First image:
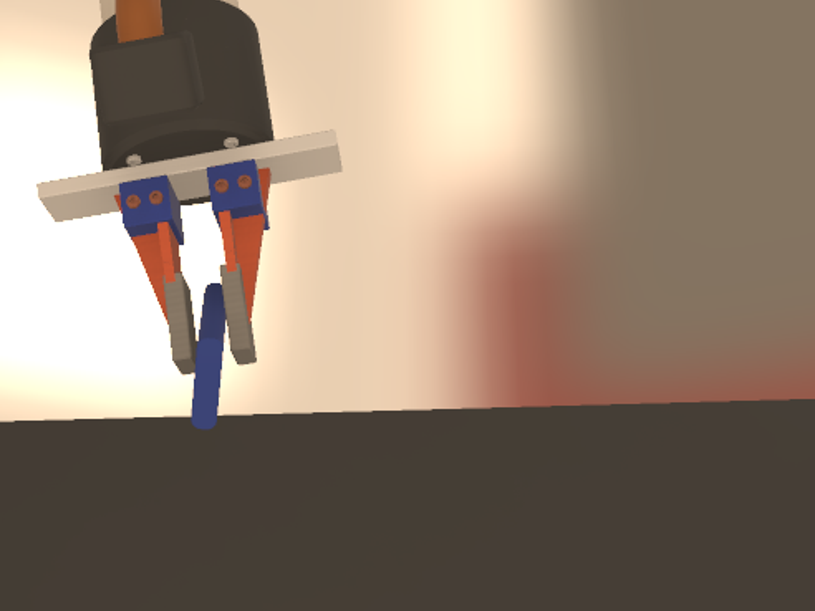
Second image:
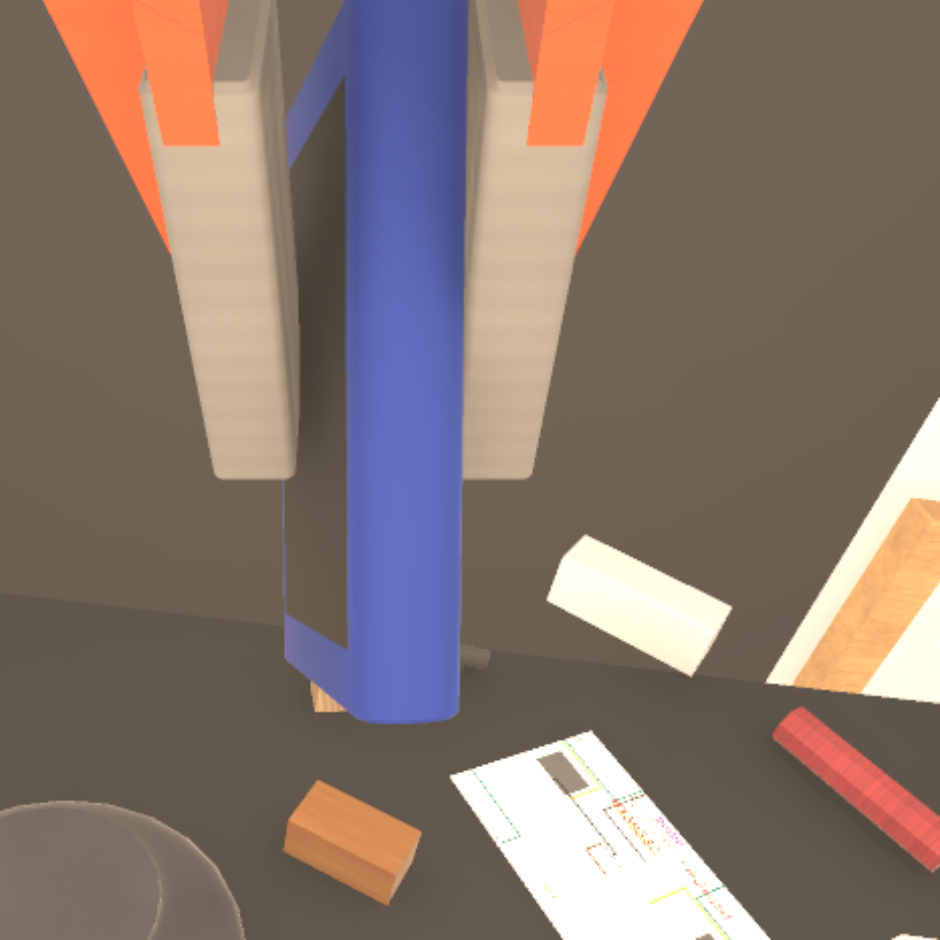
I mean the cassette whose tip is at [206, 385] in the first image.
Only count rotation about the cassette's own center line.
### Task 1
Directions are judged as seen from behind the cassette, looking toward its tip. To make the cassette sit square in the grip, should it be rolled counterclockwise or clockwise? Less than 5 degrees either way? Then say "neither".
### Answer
Clockwise
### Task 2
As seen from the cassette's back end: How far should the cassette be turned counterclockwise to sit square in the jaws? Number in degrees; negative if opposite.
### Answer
-16
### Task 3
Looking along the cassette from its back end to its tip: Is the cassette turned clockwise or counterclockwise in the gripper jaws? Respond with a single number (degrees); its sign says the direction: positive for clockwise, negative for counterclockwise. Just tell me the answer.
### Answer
-16
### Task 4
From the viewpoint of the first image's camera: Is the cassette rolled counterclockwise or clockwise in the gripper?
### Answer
Clockwise
